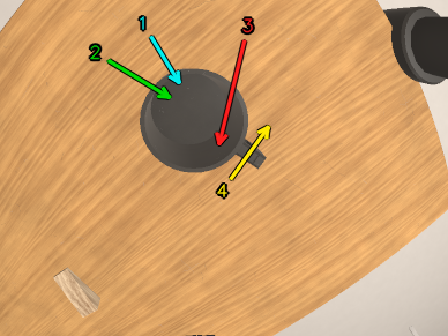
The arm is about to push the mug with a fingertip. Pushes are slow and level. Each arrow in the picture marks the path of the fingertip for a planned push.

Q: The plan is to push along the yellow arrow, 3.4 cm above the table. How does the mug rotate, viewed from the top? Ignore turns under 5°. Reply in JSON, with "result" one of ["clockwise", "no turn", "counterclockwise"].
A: {"result": "counterclockwise"}
